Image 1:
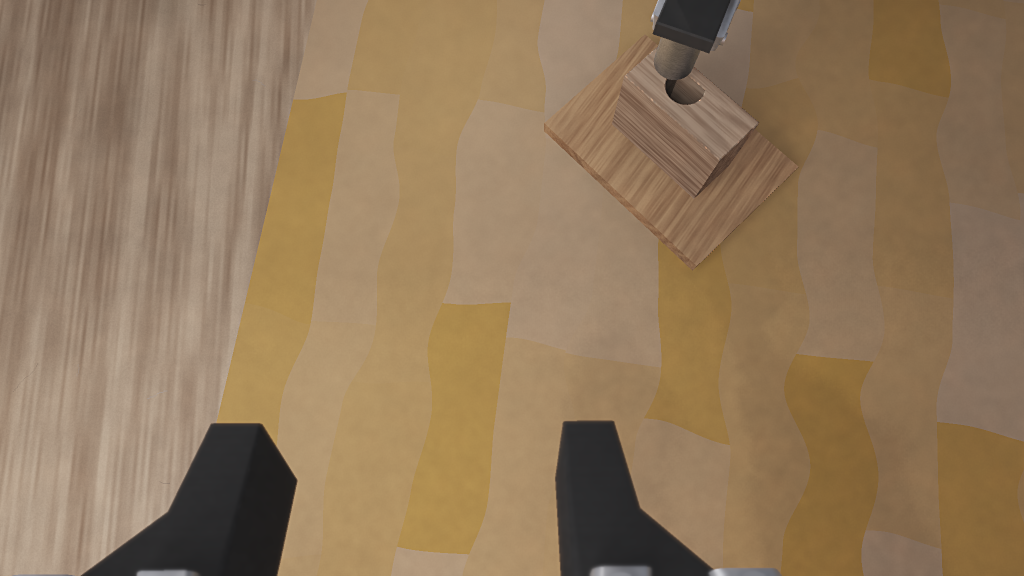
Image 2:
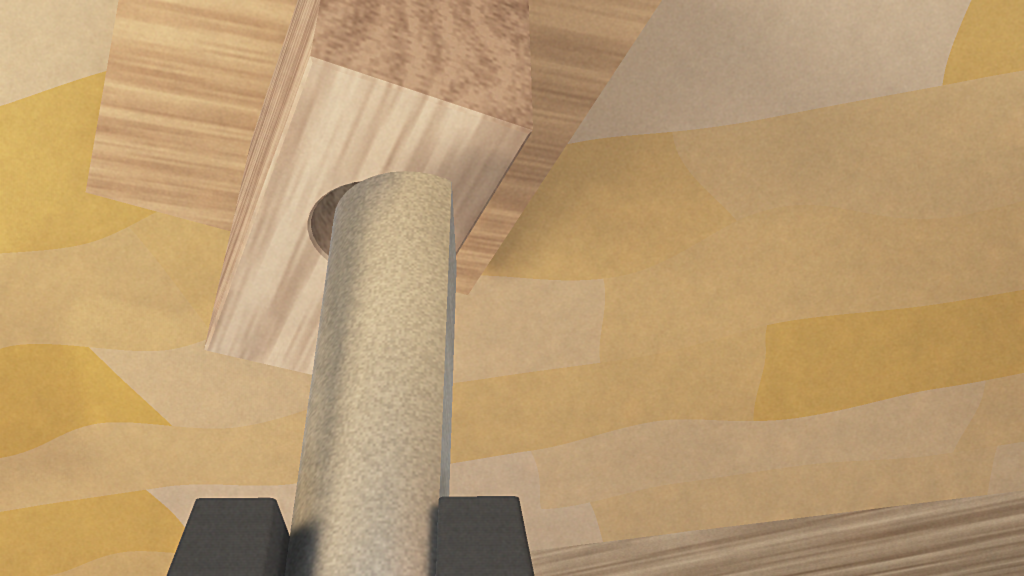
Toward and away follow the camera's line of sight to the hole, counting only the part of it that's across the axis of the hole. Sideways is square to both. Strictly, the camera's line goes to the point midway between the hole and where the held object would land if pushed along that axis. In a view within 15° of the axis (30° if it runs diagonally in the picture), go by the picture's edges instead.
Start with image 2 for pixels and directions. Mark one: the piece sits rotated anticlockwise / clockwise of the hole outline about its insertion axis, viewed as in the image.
anticlockwise

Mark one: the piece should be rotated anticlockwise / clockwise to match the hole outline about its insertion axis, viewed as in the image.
clockwise

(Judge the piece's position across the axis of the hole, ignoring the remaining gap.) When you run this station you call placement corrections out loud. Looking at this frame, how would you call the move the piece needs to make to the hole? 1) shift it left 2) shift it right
1

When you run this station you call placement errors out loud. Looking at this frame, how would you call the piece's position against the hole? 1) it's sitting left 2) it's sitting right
2

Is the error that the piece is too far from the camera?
No

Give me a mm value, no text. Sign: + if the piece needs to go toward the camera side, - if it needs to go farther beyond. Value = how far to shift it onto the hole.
-9.8

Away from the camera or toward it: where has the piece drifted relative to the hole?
Toward it
